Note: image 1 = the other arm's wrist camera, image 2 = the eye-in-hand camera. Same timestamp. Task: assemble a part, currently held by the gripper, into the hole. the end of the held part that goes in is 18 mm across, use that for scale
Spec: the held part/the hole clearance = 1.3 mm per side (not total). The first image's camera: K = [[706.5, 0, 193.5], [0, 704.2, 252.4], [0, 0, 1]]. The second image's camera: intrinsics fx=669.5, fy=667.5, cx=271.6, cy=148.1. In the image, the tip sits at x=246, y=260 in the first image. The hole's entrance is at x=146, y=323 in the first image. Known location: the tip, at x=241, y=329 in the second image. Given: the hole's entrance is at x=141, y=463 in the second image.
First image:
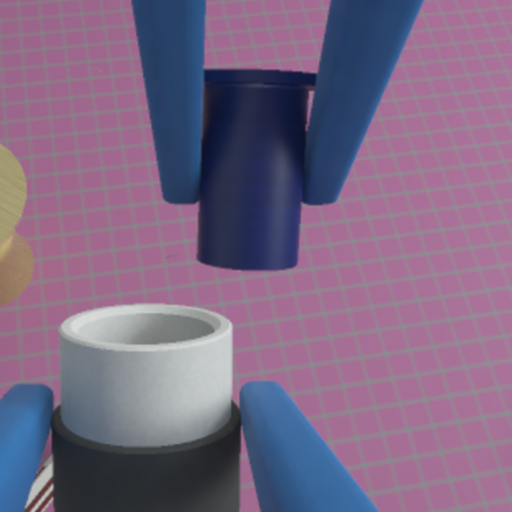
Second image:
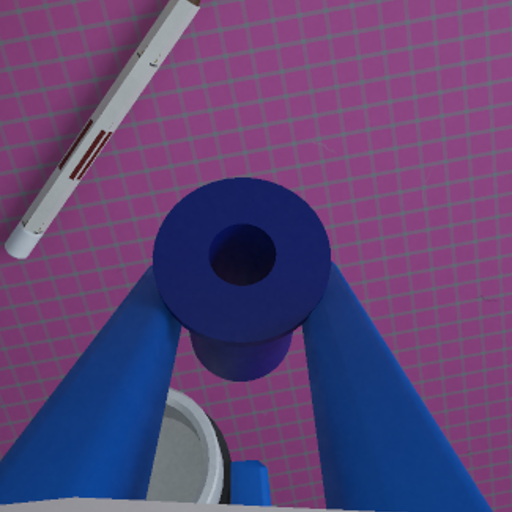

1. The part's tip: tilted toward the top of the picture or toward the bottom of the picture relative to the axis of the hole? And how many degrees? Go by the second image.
Up, 1°

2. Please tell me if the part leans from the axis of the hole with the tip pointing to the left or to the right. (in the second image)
Left

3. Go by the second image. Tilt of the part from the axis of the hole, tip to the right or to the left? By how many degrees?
Left, 2°

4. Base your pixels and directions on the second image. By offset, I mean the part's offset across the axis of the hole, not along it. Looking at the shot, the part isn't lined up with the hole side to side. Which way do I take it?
Left

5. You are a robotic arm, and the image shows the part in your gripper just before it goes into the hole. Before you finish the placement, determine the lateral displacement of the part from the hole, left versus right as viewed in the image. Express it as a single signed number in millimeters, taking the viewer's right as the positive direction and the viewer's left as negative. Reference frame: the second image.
+16 mm

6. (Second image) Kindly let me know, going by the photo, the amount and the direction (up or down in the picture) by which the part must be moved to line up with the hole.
Down, 21 mm

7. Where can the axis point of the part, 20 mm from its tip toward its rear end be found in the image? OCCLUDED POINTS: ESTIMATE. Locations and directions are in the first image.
x=252, y=147

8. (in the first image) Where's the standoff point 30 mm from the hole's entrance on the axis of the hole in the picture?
x=144, y=121

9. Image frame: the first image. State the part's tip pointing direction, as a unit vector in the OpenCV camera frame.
[-0.04, 0.98, 0.18]

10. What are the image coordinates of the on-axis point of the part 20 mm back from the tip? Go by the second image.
x=242, y=287

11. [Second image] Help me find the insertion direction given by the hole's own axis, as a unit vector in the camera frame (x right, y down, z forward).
[-0.01, 0.56, 0.83]

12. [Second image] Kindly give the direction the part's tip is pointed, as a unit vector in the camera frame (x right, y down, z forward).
[-0.04, 0.55, 0.84]

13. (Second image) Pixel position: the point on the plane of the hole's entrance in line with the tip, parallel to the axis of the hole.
x=242, y=340

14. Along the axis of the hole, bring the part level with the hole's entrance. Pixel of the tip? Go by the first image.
x=246, y=294

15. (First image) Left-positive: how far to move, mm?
16 mm

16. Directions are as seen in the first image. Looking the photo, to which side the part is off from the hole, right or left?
Right
